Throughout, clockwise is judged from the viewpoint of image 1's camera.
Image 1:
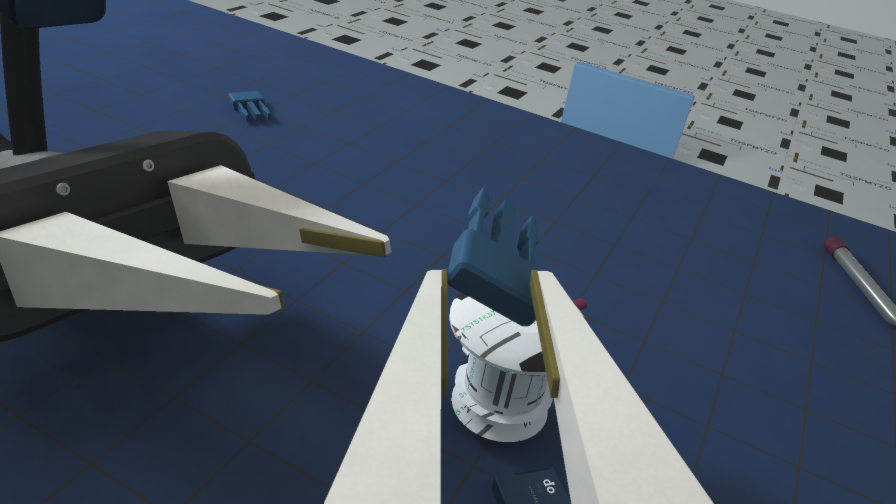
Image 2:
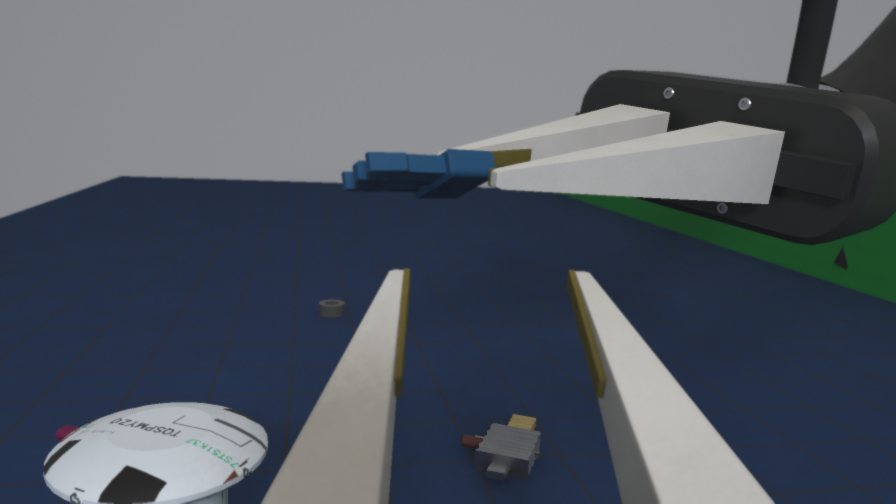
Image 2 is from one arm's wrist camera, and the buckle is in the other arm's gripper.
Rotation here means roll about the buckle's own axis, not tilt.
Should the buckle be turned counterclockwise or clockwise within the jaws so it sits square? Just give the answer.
Counterclockwise
